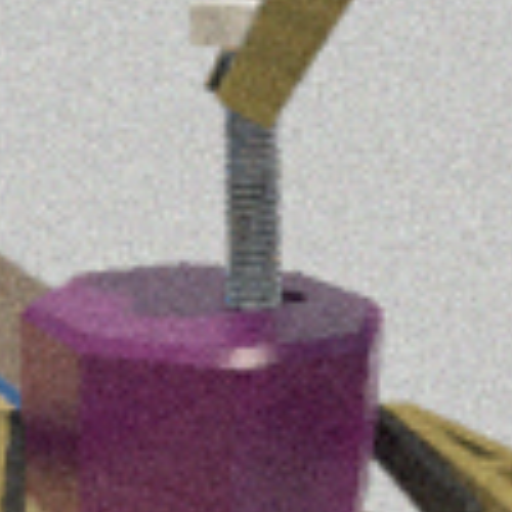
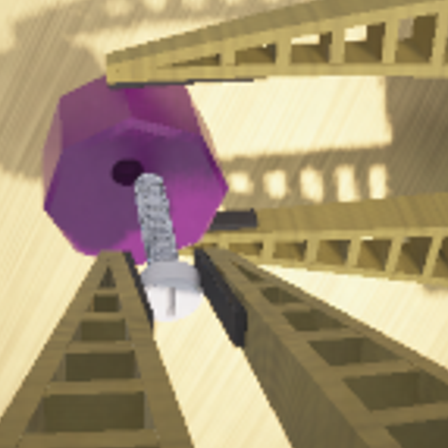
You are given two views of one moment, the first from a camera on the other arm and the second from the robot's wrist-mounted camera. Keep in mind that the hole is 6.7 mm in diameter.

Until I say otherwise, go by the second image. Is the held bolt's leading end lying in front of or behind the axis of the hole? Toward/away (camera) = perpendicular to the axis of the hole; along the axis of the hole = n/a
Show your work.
The second image: tip at [148, 184], hole at [127, 172]
The first image: tip at [253, 302], hole at [276, 295]
Let g be the gap along the axis, d the offset away from the second image's camera, and s the offset to the right in the second image
s ≈ 3.8 mm
In the second image it looks 2.9 mm out along the axis: 0.61 g + 0.79 d - 0.02 s = 2.9
In the first image it looks -0.9 mm out along the axis: 0.97 g - 0.07 d - 0.23 s = -0.9
Solving: g = 0.2 mm, d = 3.6 mm
Final answer: Behind
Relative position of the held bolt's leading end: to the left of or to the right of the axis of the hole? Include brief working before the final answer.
Tip at [148, 184], hole at [127, 172]
Gap along the axis ≈ 0.3 mm
Pushed straight in, it lands at [148, 183]
Its miss has a component of 18.7 px to the right
Scale that way ≈ 4.99 px/mm
Offset = 18.7 / 4.99 = 3.7 mm
Final answer: Right
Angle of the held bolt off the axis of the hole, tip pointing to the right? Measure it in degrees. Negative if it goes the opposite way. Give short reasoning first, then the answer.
Tip at [148, 184]
30 mm back along its center line: [169, 298]
If it were straight, that would be at [168, 293]
The difference has a component of 0.9 px to the right
At about 5.86 px/mm, that's 0.9 / 5.86 = 0.2 mm
Its back end leans asin(0.2 / 30) = 0° that way
Final answer: 0
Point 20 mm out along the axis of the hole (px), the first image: [281, 107]
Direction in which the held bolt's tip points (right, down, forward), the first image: [0.06, 0.93, 0.35]
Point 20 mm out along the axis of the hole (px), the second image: [138, 241]
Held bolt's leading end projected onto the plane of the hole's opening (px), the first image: [253, 305]
